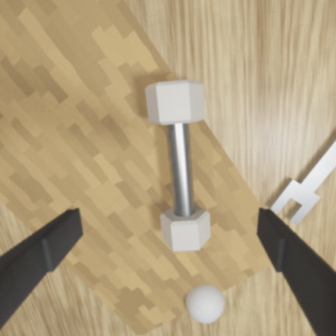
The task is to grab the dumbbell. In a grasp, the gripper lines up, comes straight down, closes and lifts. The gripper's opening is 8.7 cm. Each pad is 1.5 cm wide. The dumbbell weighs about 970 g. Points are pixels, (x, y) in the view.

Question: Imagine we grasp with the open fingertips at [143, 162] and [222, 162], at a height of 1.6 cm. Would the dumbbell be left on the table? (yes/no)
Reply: no
